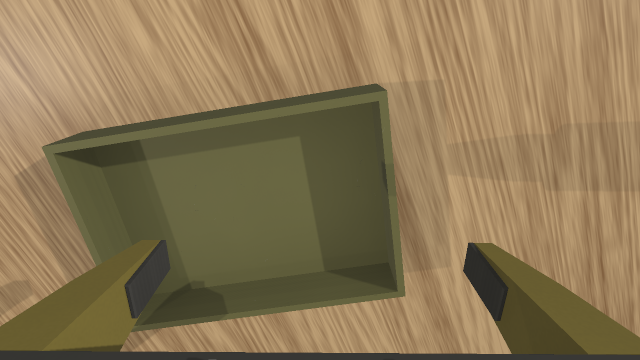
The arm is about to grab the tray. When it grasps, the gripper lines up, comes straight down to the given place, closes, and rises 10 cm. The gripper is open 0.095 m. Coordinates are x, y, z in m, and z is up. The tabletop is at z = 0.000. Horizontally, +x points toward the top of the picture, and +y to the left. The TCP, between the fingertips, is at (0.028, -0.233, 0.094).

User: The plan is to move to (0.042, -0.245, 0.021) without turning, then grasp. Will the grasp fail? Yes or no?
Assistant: No
